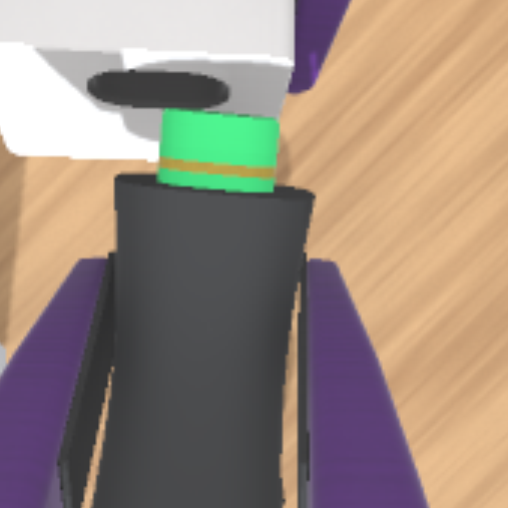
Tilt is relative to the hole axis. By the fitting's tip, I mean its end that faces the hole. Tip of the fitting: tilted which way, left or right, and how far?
3° to the right
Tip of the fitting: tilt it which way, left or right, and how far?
3° to the left
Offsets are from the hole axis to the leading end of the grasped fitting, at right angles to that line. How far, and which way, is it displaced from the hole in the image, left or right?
6 mm right
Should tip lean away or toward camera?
away
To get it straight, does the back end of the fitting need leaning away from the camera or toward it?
Toward the camera
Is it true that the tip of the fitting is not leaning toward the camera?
No
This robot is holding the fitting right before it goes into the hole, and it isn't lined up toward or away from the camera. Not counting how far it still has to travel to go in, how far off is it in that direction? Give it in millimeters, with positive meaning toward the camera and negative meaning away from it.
+3 mm
